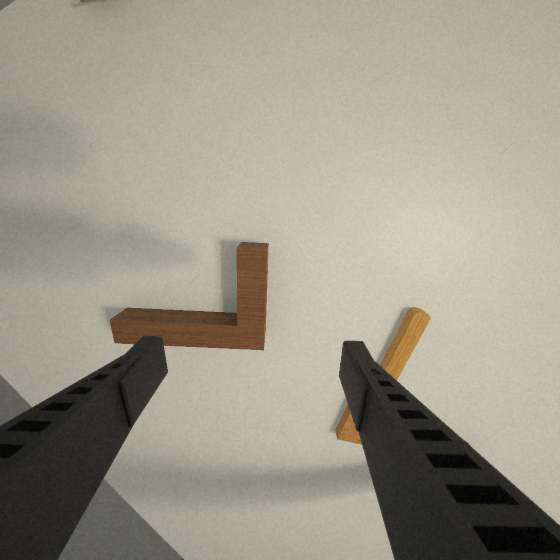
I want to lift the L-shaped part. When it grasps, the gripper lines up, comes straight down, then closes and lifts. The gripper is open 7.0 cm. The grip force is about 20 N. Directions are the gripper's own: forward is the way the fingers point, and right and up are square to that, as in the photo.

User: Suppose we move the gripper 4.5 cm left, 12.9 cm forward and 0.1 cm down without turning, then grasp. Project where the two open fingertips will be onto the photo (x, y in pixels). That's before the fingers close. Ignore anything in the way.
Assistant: (182, 266) and (258, 268)

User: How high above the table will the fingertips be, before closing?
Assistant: 1.7 cm

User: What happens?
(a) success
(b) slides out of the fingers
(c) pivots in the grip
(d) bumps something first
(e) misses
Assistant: d
